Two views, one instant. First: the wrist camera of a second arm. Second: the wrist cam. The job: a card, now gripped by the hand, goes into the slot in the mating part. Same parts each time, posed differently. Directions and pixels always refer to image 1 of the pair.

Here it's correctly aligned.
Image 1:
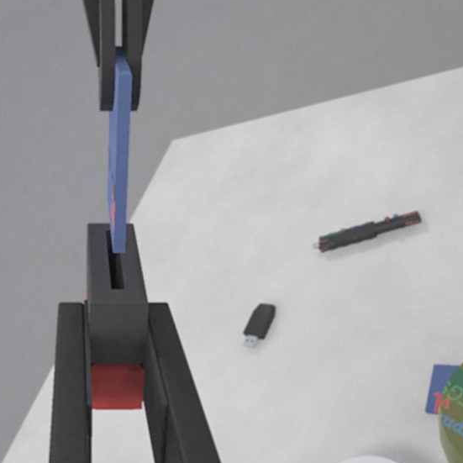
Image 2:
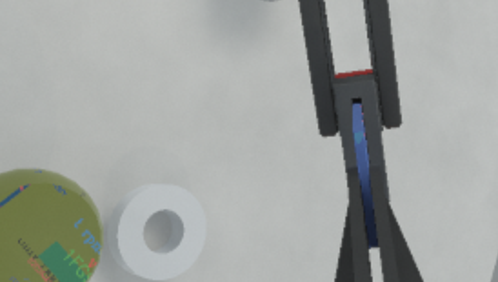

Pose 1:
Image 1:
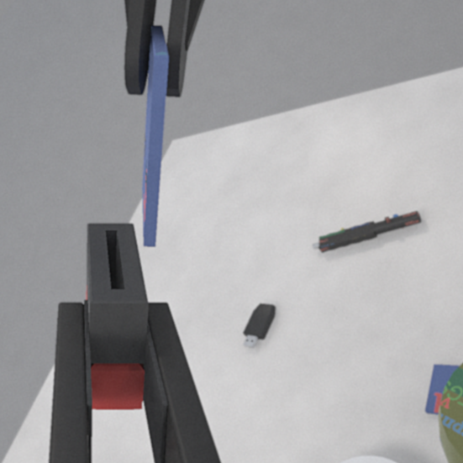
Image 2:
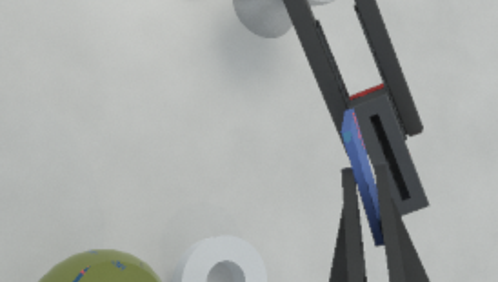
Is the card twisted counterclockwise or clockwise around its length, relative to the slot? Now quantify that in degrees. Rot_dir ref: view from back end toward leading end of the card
clockwise, 5°
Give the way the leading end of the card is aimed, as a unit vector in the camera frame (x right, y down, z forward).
[0.00, 0.88, 0.47]

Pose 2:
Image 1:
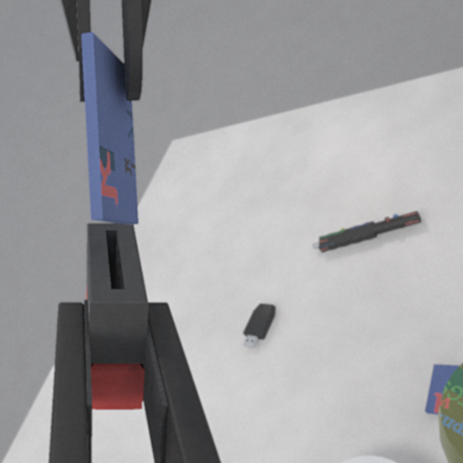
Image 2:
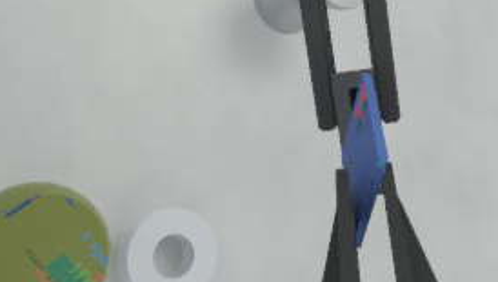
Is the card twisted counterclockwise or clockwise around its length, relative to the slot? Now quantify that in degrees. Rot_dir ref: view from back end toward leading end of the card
clockwise, 19°
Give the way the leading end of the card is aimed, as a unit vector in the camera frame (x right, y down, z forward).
[0.05, 1.00, -0.05]

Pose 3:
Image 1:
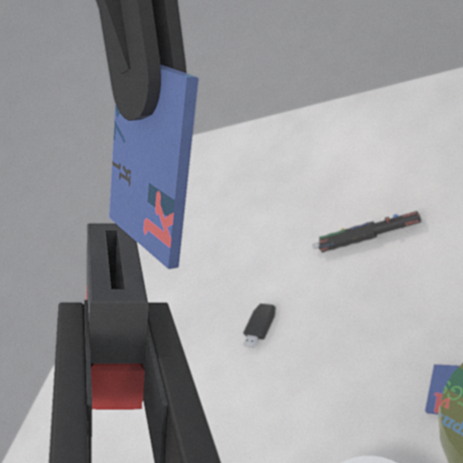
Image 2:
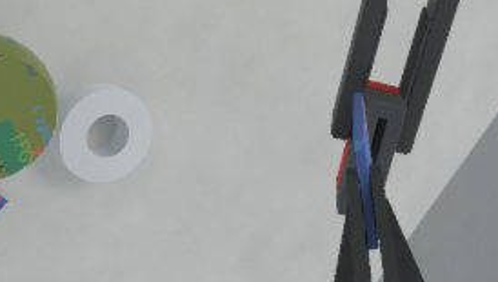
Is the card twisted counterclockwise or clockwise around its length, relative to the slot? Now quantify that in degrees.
counterclockwise, 22°
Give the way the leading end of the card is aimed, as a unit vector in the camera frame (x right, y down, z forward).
[-0.03, 0.92, 0.39]
